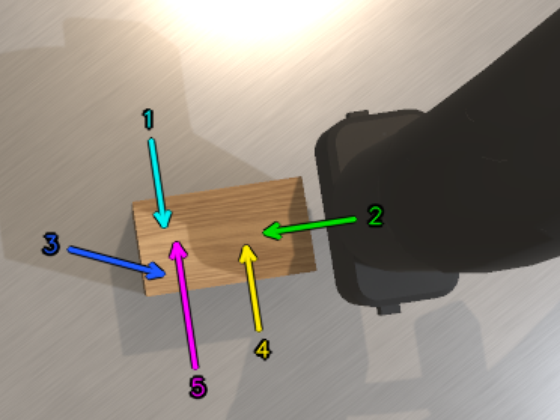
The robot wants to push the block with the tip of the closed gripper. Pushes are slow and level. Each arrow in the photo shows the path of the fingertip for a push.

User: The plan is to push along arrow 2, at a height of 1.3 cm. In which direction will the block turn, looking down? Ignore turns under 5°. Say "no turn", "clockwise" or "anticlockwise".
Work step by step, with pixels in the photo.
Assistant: The push goes from [354, 219] to [266, 232].
In the photo, it goes mostly left.
The center of mass is at [218, 238]. Projected to the push's height, it's at [214, 240].
The push's line passes through the center of mass.
Pushing left, through the center of mass, slides it with almost no turn.
Answer: no turn
